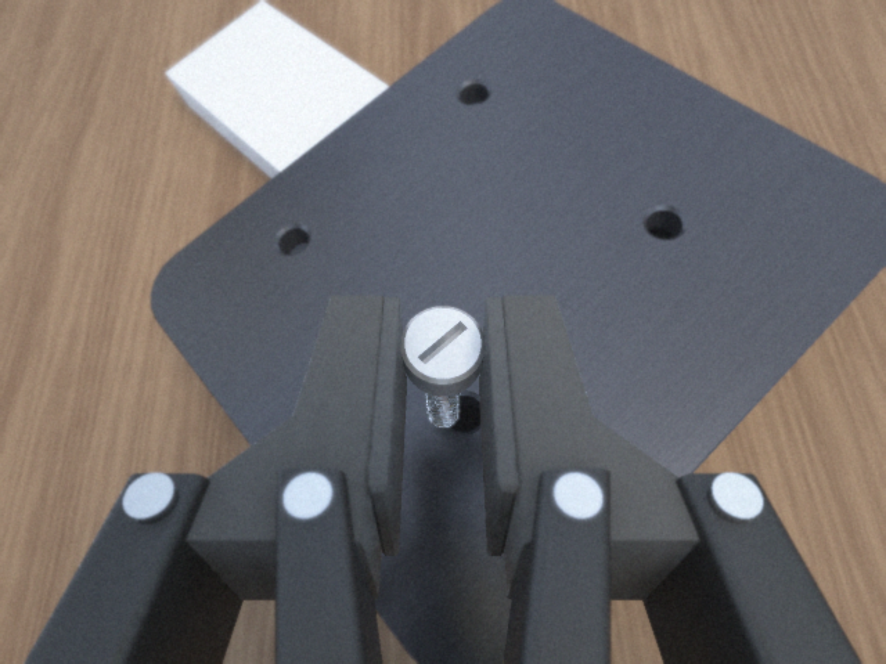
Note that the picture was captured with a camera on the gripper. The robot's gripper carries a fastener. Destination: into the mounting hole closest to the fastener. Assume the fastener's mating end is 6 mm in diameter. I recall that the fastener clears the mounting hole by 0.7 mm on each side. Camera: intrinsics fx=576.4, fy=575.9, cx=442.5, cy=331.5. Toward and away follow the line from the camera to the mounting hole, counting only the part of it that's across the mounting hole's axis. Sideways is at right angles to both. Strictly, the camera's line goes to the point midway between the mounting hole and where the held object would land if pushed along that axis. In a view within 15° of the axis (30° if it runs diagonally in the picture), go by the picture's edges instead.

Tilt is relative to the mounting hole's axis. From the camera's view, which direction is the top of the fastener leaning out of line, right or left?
Right
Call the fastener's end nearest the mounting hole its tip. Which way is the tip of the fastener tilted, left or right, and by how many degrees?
Left, 7 degrees
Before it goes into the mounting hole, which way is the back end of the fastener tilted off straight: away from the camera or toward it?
The back end is tilted 4° toward the camera.
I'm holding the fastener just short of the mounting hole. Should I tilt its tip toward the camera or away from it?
Toward the camera.
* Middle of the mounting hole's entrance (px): [464, 412]
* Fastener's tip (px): [442, 413]
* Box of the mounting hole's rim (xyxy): [445, 394, 483, 431]
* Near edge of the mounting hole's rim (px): [472, 429]
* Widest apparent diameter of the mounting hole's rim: 39 px
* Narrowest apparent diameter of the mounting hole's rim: 37 px
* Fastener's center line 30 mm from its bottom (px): [442, 356]
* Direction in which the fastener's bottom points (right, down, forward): [0.00, 0.40, 0.92]
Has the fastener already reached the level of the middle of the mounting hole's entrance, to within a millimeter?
Yes
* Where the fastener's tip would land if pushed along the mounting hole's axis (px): [443, 413]
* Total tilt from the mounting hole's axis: 8°
